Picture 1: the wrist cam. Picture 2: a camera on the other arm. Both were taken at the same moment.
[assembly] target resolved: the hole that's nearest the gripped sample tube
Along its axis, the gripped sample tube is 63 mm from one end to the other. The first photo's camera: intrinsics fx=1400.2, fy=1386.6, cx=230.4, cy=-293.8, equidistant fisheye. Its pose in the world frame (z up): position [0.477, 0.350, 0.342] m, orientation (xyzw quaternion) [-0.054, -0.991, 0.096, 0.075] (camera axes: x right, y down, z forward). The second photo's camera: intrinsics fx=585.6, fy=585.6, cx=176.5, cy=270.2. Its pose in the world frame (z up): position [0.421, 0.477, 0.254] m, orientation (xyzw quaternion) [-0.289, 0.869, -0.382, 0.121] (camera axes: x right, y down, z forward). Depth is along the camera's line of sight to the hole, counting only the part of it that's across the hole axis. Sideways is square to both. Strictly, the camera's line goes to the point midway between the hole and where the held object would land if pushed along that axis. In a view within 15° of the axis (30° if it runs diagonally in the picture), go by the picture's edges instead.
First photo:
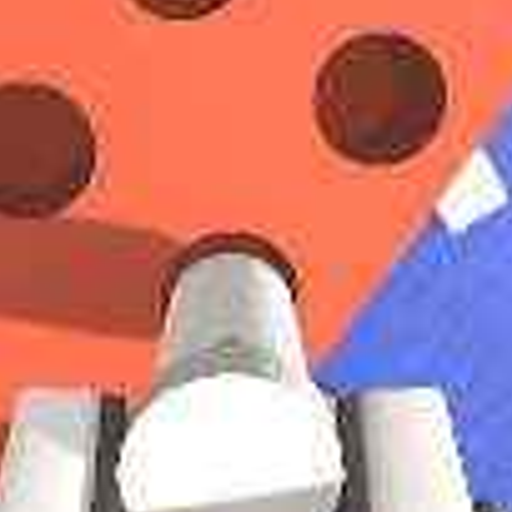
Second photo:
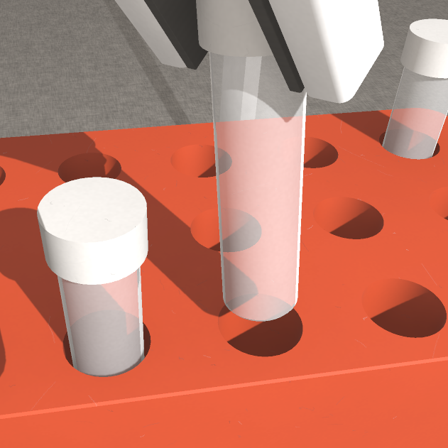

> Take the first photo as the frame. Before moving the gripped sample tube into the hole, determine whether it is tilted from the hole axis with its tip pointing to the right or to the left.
right

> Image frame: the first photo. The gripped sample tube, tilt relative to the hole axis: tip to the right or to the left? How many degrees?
6.8° right

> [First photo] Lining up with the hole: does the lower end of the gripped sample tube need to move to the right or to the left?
right

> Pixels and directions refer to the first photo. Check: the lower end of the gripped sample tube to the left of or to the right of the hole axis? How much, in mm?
0.8 mm left
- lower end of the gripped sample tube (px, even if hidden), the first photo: (230,310)
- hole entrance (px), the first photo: (230,297)
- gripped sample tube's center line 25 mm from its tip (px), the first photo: (230,360)
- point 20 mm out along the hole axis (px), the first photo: (253,333)
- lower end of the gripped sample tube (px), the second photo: (260,298)
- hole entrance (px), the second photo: (260,323)
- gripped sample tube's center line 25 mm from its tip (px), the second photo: (259,197)
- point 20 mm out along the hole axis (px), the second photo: (270,255)
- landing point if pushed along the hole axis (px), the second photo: (256,321)
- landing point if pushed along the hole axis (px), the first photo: (223,298)
